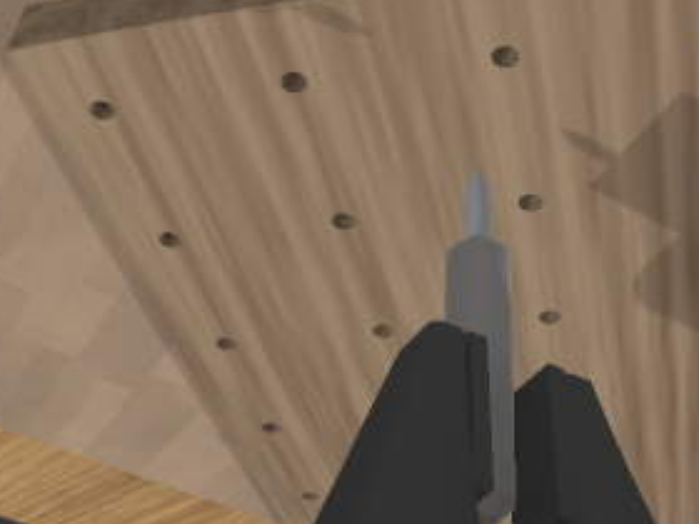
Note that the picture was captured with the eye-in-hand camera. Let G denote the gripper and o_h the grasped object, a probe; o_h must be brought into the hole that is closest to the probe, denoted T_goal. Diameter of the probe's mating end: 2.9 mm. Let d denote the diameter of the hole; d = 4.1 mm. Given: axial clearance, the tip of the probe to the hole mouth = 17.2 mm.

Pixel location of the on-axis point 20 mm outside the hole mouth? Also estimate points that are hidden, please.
(507, 154)

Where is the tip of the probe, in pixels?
(477, 167)

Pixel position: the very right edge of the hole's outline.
(519, 56)

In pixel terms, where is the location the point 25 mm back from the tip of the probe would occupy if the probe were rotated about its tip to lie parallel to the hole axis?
(477, 313)

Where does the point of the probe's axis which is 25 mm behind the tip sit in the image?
(478, 316)

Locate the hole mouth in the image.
(505, 57)

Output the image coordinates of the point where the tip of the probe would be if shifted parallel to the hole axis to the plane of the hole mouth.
(478, 84)

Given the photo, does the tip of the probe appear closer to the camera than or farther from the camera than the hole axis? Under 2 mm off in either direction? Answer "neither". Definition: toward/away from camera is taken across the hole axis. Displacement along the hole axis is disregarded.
Farther

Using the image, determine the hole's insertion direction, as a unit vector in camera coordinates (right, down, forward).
[0.03, -0.79, 0.61]

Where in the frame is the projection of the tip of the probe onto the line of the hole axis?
(507, 139)

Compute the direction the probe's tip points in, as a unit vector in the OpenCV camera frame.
[0.02, -0.81, 0.58]

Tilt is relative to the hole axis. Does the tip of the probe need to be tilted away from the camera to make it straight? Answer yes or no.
yes

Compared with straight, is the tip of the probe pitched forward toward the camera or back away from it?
The tip is pitched forward toward the camera.
